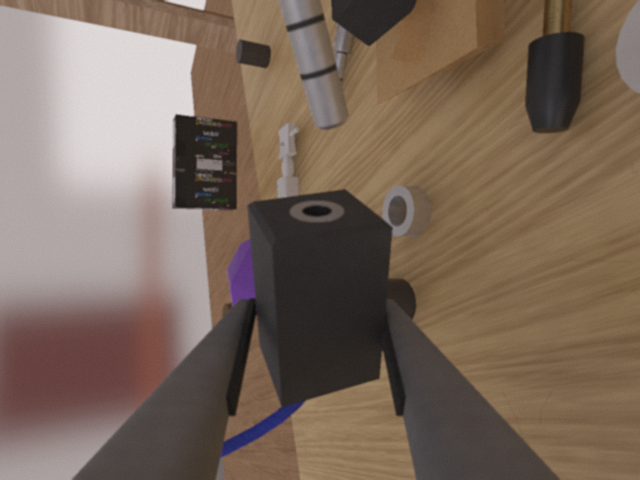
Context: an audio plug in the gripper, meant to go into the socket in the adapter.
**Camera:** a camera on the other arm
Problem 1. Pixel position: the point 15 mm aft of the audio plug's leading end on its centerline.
[309, 35]
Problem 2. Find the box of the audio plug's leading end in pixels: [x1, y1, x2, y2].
[321, 120, 345, 130]
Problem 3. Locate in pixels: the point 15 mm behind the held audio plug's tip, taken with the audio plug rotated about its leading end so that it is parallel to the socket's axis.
[334, 31]
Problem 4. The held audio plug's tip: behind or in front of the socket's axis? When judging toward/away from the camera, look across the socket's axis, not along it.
in front
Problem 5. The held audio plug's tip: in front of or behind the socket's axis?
in front
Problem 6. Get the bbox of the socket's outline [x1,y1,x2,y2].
[301, 205, 332, 217]
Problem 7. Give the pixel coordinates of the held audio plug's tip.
[333, 125]
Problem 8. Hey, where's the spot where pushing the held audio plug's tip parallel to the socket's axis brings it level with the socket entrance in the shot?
[331, 223]
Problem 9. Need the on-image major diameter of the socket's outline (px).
31 px
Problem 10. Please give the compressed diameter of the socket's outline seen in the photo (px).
12 px
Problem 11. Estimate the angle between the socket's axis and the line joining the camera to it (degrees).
67°
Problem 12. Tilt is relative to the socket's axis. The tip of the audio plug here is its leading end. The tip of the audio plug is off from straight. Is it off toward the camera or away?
away
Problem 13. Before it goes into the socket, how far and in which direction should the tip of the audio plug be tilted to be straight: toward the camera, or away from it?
4° toward the camera
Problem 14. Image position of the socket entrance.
[316, 210]
